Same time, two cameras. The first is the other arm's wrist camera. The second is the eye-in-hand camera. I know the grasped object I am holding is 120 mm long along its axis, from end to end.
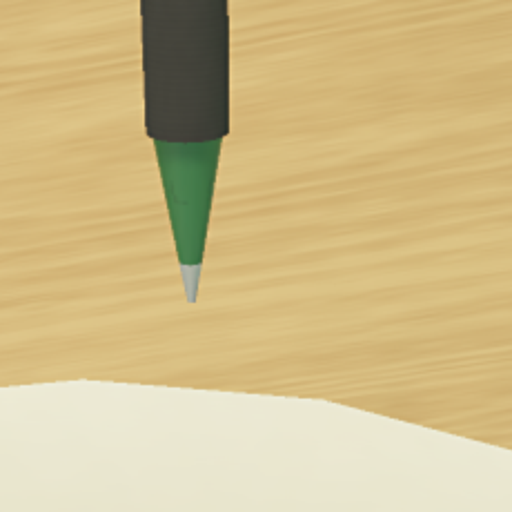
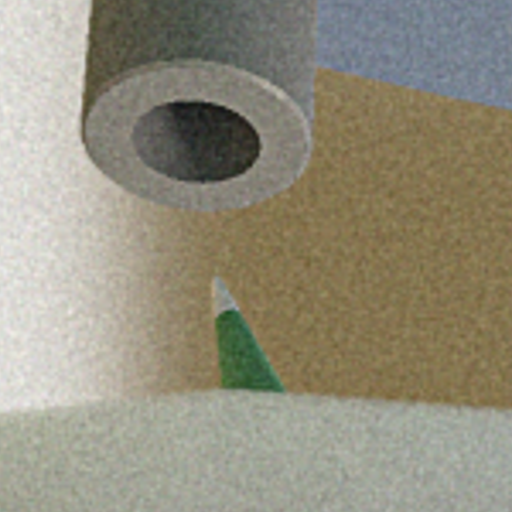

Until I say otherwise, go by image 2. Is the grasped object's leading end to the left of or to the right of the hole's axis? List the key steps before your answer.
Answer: Leading end at [215, 279], hole at [196, 142]
Gap along the axis ≈ 11.1 mm
Pushed straight in, it lands at [222, 156]
Its miss has a component of 27.4 px right
Scale that way ≈ 13.27 px/mm
Offset = 27.4 / 13.27 = 2.1 mm
Answer: right

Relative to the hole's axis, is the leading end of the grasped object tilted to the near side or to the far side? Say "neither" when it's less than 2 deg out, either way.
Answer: far side

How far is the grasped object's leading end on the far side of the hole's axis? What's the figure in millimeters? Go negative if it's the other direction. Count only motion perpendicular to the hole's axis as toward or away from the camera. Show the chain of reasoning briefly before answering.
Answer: Image 2: leading end at [215, 279], hole at [196, 142]
Image 1: leading end at [191, 301], hole at [212, 424]
Let g be the gap along the axis, d the offset away from image 2's camera, and s the offset to the right in image 2
s ≈ 2.1 mm
In image 2 it looks 9.6 mm out along the axis: 0.79 g + 0.62 d = 9.6
In image 1 it looks -1.7 mm across the axis (right is positive): -0.98 d - 0.21 s = -1.7
Solving: g = 11.1 mm, d = 1.3 mm
Answer: 1.3

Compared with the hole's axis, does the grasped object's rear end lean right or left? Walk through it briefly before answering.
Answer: Leading end at [215, 279]
10 mm back along its center line: [251, 388]
If it were straight, that would be at [208, 395]
The difference has a component of 41.8 px right
At about 13.85 px/mm, that's 41.8 / 13.85 = 3.0 mm
Its rear end leans asin(3.0 / 10) = 17° that way, so its leading end points left
Answer: right
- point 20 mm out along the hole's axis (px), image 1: [209, 197]
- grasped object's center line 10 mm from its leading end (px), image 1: [188, 188]
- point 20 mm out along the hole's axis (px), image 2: [181, 370]
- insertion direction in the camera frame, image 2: [0.02, -0.93, 0.37]
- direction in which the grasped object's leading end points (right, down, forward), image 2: [-0.29, -0.88, 0.38]
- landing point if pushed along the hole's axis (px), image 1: [193, 427]
